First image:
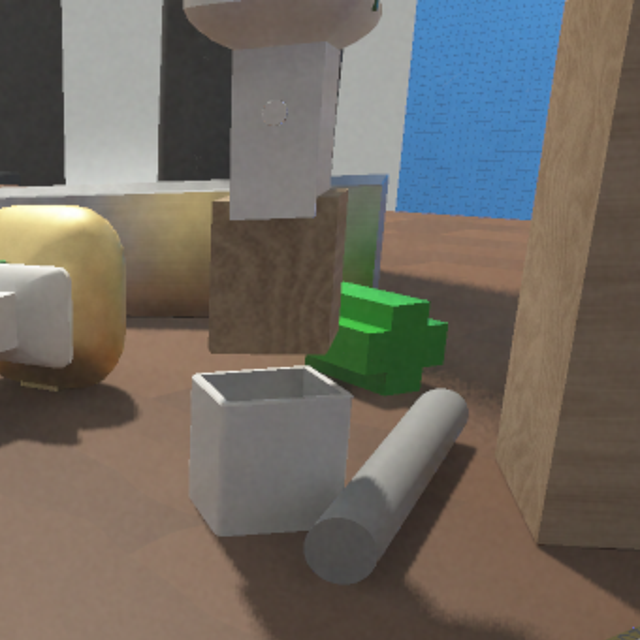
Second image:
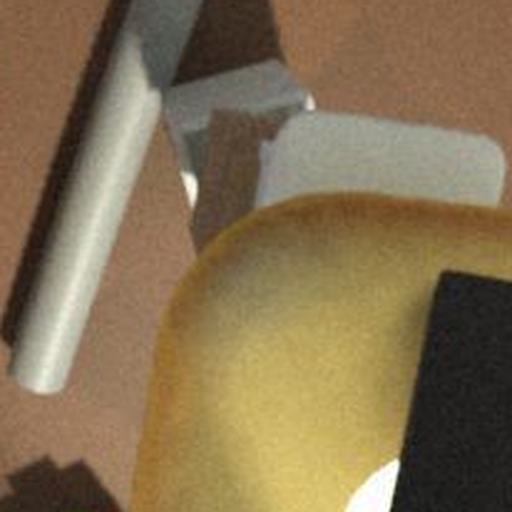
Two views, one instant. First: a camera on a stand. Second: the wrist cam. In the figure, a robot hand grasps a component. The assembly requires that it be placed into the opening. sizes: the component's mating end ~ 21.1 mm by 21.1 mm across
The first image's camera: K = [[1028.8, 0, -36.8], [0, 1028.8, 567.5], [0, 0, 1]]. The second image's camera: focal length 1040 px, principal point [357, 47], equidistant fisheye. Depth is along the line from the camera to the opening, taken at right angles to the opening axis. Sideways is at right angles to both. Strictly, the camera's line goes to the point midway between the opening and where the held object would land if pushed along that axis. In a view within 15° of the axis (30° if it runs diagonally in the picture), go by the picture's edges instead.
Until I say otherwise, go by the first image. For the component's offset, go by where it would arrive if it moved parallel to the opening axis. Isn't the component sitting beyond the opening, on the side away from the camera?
No
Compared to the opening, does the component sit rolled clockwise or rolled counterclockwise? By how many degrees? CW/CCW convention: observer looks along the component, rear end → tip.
clockwise, 25 degrees
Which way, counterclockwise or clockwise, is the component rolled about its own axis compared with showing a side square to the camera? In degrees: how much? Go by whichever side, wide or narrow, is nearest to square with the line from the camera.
clockwise, 7 degrees
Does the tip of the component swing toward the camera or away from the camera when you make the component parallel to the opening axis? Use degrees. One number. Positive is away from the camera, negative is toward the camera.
2
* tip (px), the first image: [274, 344]
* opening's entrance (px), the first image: [268, 383]
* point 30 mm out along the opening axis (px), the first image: [277, 223]
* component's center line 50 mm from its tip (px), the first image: [289, 51]
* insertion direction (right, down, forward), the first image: [0.06, 0.91, 0.41]
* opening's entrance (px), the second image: [257, 174]
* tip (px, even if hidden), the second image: [262, 175]
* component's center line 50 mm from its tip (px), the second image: [334, 316]
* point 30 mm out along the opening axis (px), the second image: [290, 237]
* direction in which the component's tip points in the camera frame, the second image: [-0.26, -0.23, 0.94]
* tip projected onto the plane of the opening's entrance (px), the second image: [254, 160]
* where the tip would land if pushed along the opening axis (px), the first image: [272, 387]
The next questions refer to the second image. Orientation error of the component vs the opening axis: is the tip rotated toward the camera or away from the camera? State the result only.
toward
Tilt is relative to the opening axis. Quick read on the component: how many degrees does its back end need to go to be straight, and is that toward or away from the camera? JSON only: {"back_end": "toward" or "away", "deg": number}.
{"back_end": "toward", "deg": 2}
